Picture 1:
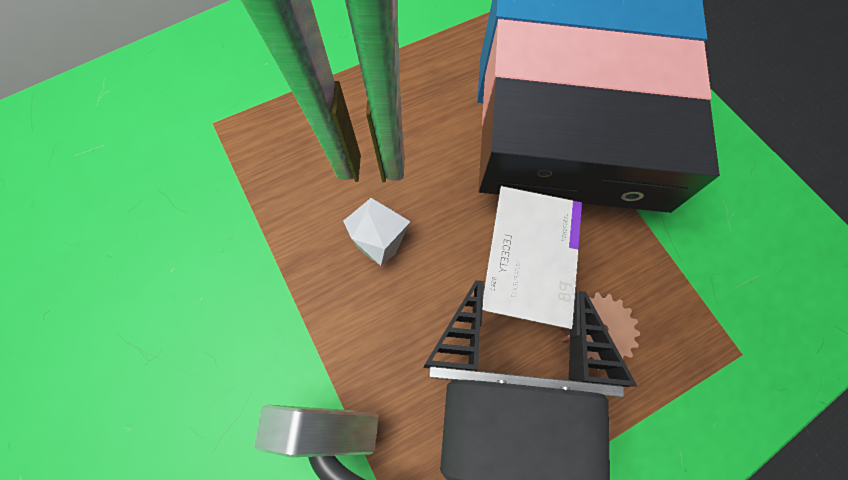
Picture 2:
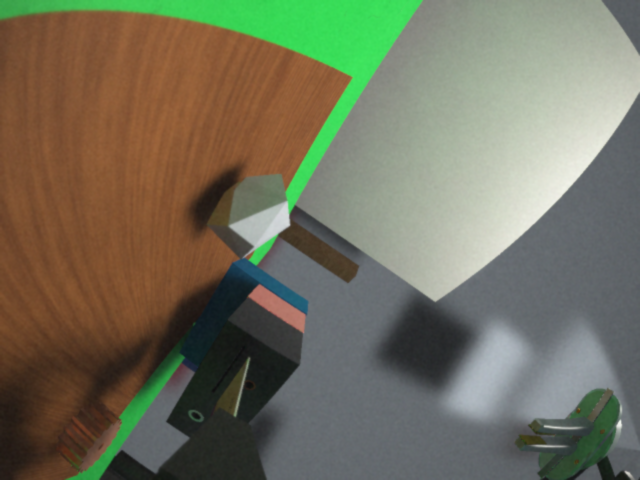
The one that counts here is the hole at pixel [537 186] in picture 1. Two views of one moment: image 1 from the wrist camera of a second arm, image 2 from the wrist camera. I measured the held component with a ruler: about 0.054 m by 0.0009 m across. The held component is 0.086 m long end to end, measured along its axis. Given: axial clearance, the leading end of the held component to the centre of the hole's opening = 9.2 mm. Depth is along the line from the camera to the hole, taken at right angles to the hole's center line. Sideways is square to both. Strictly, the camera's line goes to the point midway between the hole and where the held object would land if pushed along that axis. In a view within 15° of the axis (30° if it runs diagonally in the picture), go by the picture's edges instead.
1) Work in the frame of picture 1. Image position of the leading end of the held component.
[541, 194]
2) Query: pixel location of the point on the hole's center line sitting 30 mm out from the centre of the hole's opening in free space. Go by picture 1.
[536, 227]
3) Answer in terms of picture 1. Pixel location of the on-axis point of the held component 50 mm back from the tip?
[532, 263]
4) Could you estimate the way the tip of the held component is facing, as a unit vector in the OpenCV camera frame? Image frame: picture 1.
[0.20, -0.89, 0.41]
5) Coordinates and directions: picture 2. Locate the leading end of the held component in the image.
[230, 384]
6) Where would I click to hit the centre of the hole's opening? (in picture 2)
[227, 371]
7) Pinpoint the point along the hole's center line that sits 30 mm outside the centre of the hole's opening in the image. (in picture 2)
[213, 395]
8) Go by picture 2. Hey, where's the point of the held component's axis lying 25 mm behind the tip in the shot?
[223, 404]
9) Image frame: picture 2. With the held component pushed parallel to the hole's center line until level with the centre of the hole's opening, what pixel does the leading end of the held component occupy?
[234, 377]
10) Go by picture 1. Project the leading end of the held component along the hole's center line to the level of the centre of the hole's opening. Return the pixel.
[541, 182]
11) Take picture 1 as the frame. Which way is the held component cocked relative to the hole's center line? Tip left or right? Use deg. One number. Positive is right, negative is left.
+5
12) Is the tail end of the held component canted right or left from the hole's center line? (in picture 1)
Left
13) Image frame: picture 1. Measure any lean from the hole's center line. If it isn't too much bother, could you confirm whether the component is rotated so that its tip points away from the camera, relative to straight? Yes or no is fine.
Yes
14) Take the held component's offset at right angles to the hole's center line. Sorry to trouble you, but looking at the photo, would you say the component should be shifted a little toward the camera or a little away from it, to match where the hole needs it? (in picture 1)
away
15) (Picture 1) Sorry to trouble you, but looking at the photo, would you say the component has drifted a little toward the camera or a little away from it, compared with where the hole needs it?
toward
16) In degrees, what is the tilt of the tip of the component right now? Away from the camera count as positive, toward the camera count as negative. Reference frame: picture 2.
+6°
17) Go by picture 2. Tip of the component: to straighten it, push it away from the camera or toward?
Toward
